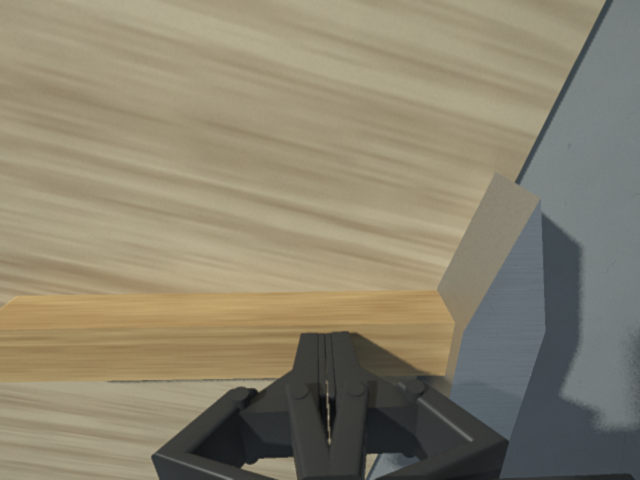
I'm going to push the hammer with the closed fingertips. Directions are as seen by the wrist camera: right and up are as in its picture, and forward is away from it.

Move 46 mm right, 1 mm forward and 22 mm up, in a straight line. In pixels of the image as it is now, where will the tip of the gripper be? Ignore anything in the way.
[463, 286]

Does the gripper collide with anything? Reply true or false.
true
